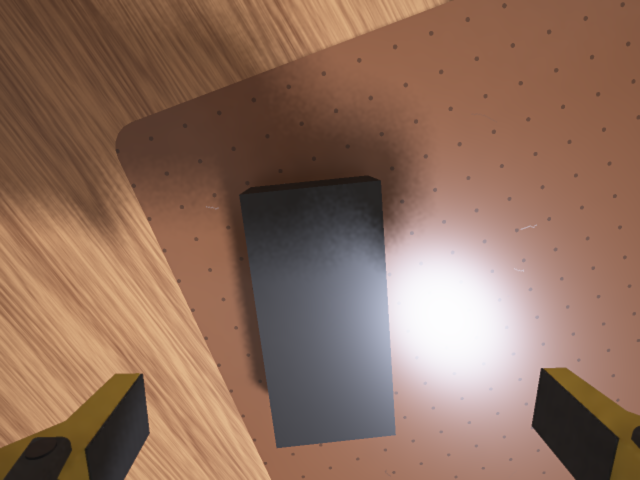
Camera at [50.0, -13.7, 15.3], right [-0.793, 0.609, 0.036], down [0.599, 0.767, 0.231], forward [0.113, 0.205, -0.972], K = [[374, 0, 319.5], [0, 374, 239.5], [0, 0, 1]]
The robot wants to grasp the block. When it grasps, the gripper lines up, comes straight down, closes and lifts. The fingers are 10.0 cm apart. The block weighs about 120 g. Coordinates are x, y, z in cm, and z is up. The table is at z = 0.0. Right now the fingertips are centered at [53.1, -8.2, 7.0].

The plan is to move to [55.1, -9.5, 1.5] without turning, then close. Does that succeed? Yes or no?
Yes

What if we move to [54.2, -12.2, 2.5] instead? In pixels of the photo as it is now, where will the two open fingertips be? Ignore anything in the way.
[95, 259] and [378, 259]
